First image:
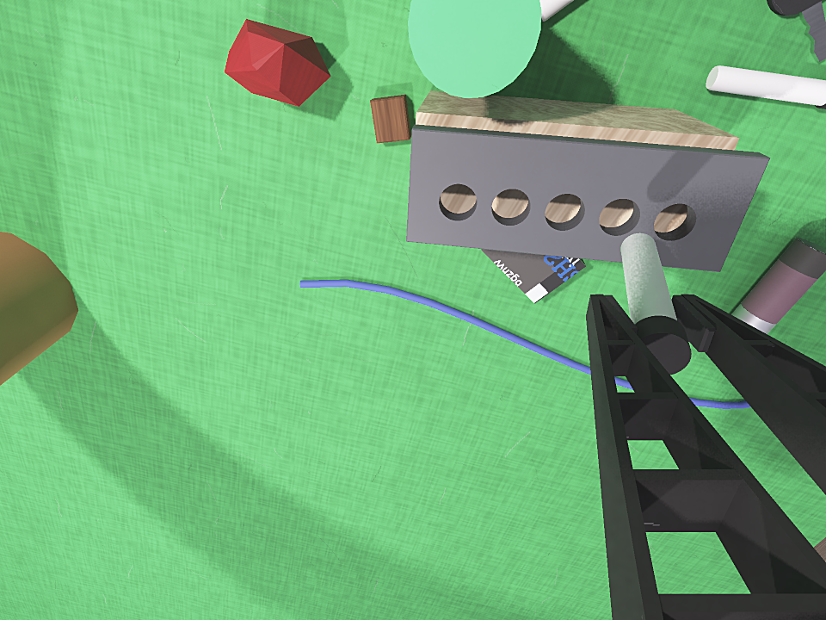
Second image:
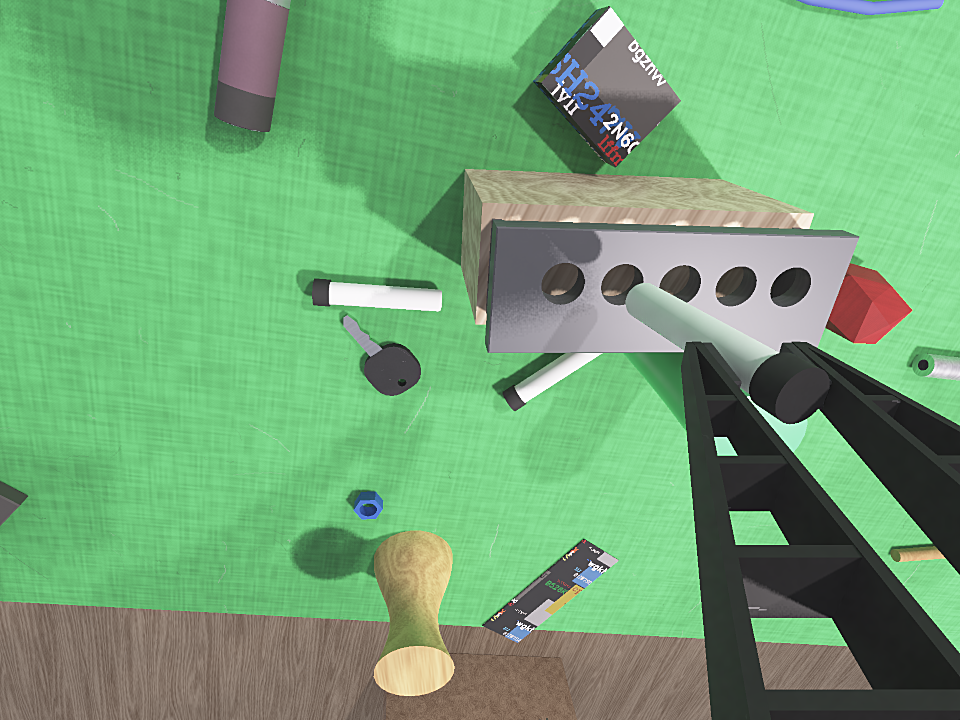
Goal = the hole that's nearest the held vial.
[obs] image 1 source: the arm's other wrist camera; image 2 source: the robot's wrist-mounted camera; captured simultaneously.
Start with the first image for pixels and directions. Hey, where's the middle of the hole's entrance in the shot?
(619, 217)

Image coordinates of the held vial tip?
(637, 246)

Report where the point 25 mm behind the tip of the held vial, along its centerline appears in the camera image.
(646, 288)

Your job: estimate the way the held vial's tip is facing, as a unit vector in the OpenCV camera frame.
[0.29, -0.53, 0.80]

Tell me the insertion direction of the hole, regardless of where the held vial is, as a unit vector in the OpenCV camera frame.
[0.11, -0.51, 0.85]

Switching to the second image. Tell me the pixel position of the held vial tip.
(640, 299)

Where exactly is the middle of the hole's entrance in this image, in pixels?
(622, 285)

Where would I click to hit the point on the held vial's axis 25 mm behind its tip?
(702, 336)

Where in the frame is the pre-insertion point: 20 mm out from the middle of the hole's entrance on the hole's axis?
(649, 312)

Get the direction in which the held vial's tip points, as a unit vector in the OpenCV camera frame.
[-0.29, -0.42, 0.86]

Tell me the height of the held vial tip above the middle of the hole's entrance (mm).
17.0

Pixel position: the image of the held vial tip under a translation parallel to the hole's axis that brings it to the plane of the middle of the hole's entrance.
(618, 276)

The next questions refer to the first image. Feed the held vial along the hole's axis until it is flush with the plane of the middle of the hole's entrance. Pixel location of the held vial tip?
(622, 225)

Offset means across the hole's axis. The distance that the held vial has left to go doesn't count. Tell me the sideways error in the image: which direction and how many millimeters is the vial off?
Right, 1.5 mm

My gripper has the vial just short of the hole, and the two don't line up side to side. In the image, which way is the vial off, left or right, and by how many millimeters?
Right, 1.5 mm

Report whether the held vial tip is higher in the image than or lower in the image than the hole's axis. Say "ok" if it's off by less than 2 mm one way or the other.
lower

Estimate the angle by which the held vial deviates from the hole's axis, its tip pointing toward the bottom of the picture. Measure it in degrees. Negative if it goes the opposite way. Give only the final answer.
-2.4

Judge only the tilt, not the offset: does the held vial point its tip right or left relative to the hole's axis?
right

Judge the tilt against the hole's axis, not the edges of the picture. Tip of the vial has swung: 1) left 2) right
2

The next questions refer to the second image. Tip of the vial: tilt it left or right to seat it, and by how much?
Right by 10.3°

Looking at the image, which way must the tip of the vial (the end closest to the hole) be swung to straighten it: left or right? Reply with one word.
right
